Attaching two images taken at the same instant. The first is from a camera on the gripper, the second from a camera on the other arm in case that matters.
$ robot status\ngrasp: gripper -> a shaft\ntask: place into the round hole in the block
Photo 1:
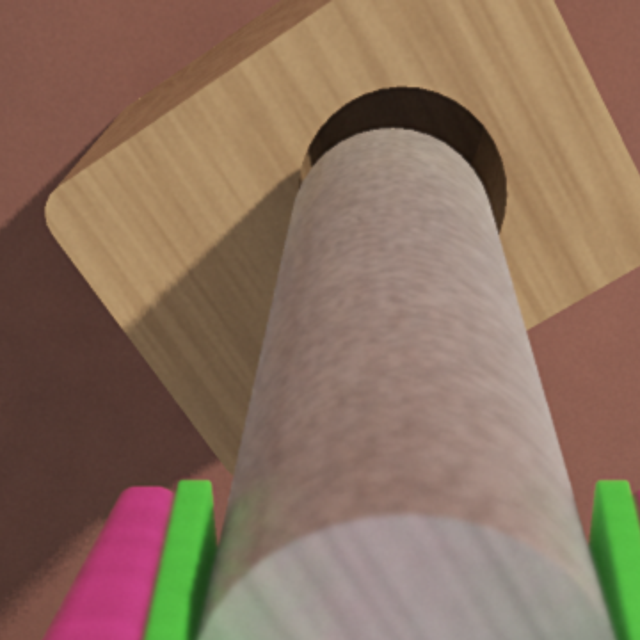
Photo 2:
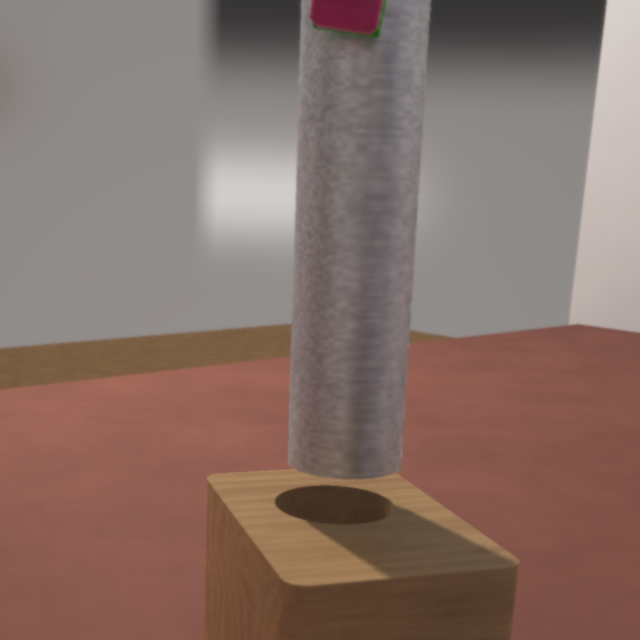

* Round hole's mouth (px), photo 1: [402, 198]
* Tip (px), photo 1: [391, 235]
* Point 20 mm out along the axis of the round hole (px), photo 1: [403, 238]
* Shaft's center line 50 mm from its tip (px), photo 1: [395, 366]
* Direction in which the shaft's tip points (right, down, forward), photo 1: [-0.01, -0.53, 0.85]
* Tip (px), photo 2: [344, 463]
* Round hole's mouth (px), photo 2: [334, 503]
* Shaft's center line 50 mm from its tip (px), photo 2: [354, 249]
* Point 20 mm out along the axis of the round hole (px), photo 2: [338, 424]
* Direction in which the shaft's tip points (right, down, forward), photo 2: [-0.02, 0.97, 0.25]
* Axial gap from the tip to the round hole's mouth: 11.0 mm
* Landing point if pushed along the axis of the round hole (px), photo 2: [341, 506]
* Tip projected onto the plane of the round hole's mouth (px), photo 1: [391, 213]
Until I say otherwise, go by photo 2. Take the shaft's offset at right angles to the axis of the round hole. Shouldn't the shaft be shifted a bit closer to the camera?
No
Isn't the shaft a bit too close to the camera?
Yes
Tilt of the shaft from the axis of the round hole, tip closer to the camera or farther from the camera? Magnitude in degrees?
Closer, 1°
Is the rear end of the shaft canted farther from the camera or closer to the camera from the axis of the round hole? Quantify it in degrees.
Farther, 1°
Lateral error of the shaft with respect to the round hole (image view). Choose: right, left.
Right
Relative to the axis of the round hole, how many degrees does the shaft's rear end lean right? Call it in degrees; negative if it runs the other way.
-1
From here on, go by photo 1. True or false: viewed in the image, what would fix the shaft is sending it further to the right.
True
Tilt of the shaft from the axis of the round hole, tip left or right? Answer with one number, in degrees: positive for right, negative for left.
0
